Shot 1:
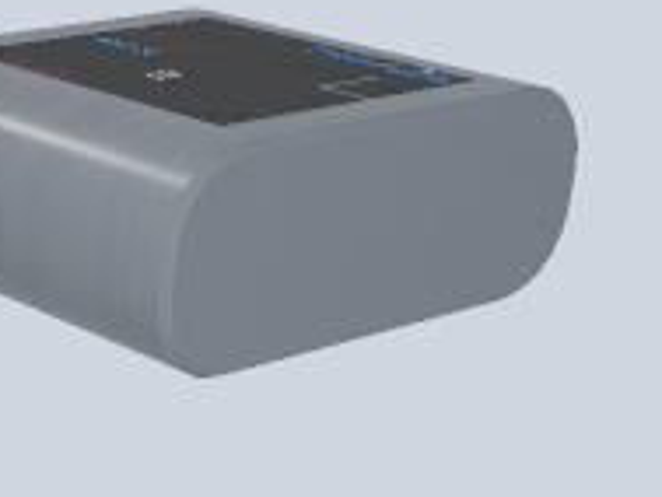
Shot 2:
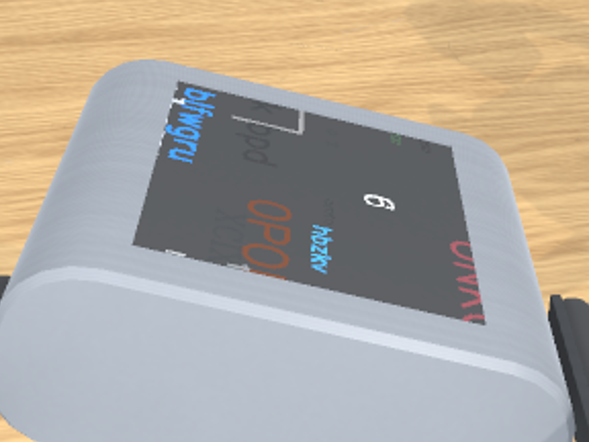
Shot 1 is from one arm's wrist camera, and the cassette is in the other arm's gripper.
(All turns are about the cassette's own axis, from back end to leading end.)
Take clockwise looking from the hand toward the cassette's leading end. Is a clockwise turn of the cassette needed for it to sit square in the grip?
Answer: no
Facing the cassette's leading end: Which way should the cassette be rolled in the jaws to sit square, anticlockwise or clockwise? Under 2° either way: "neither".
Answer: clockwise
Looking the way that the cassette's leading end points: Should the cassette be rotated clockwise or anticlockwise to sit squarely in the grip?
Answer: anticlockwise
